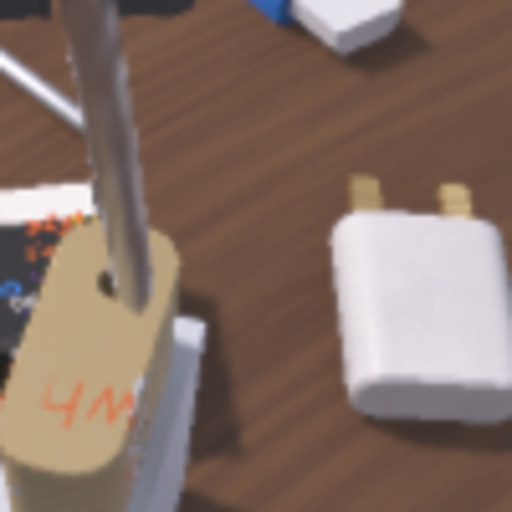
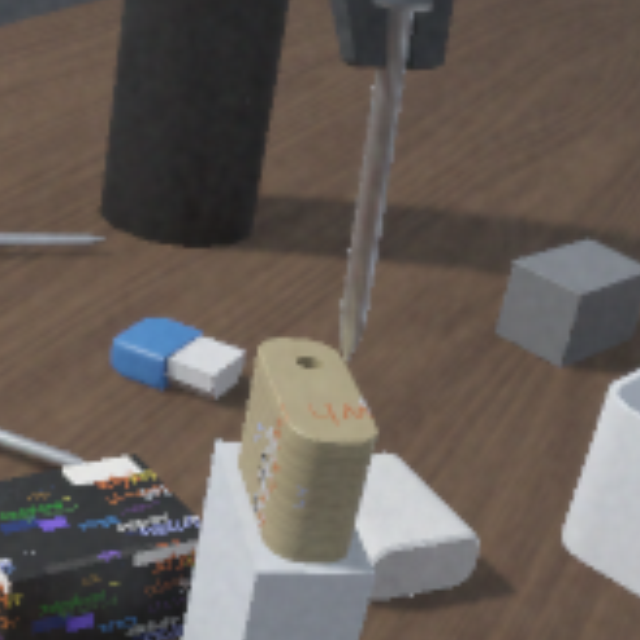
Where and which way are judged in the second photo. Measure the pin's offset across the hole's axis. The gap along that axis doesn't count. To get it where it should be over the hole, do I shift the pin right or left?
left
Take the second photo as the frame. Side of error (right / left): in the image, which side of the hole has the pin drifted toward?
Right
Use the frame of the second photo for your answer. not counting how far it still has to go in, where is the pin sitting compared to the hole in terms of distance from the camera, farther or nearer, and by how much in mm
nearer, 5.7 mm
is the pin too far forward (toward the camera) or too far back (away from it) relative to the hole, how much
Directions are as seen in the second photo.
too far forward, 5.7 mm
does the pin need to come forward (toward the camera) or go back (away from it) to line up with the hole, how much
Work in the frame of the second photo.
back, 5.7 mm
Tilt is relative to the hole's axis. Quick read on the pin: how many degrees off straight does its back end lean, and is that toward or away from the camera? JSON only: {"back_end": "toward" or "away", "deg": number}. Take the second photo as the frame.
{"back_end": "toward", "deg": 6}
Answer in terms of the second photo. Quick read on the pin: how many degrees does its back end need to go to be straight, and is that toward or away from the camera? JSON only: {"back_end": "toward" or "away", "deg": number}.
{"back_end": "away", "deg": 6}
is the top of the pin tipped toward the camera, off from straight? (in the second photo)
yes
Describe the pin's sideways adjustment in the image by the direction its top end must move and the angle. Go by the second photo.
Right, 3°
